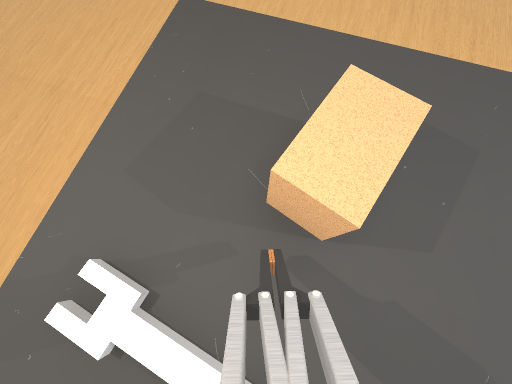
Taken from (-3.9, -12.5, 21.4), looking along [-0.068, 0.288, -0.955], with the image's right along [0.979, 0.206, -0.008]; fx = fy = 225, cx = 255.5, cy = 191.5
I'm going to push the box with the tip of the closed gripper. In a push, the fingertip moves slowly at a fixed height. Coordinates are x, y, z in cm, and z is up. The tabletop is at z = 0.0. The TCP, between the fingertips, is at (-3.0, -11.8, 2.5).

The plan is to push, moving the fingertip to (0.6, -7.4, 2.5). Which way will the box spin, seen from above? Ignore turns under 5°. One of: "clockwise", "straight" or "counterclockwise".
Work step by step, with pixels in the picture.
The push goes from (270, 255) to (322, 212).
In the picture, it goes mostly right.
The center of mass is at (334, 162). Projected to the push's height, it's at (329, 169).
The push's line passes below the center of mass.
Pushing right, below the center of mass, turns it counterclockwise.
Answer: counterclockwise
